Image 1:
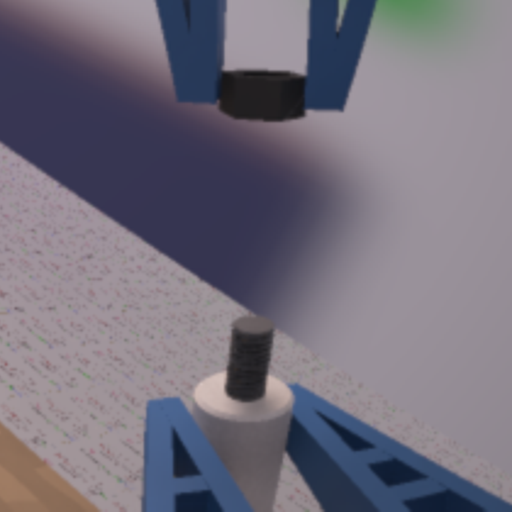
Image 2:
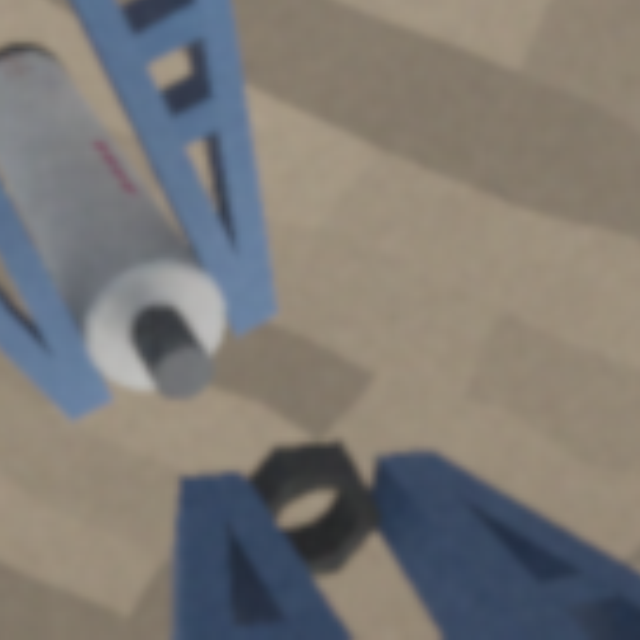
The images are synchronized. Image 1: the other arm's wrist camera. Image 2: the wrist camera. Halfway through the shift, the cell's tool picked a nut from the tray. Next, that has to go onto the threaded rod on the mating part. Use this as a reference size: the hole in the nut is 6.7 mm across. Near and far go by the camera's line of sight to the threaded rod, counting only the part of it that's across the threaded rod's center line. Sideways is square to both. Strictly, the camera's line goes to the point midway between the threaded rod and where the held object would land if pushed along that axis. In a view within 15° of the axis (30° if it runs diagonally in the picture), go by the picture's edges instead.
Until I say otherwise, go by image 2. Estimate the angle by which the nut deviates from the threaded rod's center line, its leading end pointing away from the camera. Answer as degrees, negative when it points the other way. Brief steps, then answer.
Leading end at x=296, y=491
10 mm back along its center line: x=334, y=563
If it were straight, that would be at x=336, y=555
The difference has a component of 6.7 px away from the camera
At about 10.21 px/mm, that's 6.7 / 10.21 = 0.7 mm
Its tail end leans asin(0.7 / 10) = 4° that way, so its leading end points toward the camera
Answer: -4
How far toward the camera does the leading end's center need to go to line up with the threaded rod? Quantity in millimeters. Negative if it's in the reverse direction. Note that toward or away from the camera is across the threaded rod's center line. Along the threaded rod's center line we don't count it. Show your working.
Image 2: leading end at x=296, y=491, threaded rod at x=184, y=374
Image 1: leading end at x=261, y=115, threaded rod at x=254, y=323
Let g be the gap along the axis, d the offset away from image 2's camera, and s the offset to the right in image 2
s ≈ 2.9 mm
In image 2 it looks 12.9 mm out along the axis: 0.5 g + 0.86 d - 0.01 s = 12.9
In image 1 it looks 25.3 mm out along the axis: 0.9 g + 0.39 d - 0.2 s = 25.3
Solving: g = 29.7 mm, d = -2.3 mm
Answer: -2.3
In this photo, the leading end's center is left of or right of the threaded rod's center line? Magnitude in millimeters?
right, 2.9 mm
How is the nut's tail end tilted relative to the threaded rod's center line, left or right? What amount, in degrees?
left, 3°
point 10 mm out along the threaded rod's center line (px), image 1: x=261, y=255
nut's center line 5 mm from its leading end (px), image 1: x=264, y=74
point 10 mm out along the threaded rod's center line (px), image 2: x=211, y=422
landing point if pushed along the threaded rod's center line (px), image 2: x=200, y=339
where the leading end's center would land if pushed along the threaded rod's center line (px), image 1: x=241, y=334
